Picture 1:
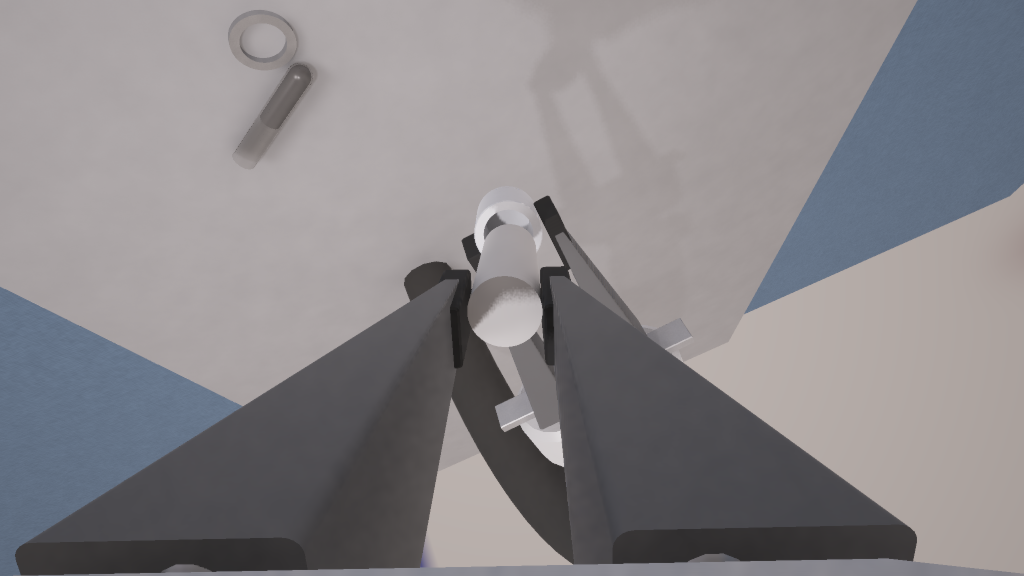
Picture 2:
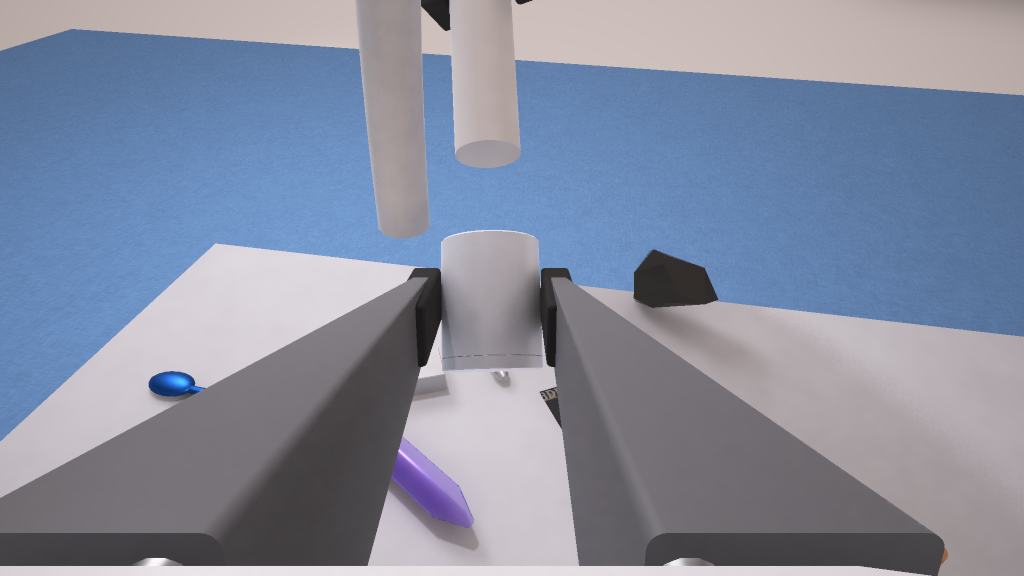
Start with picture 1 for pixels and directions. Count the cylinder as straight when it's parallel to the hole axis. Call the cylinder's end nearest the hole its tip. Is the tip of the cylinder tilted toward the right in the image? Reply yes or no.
yes
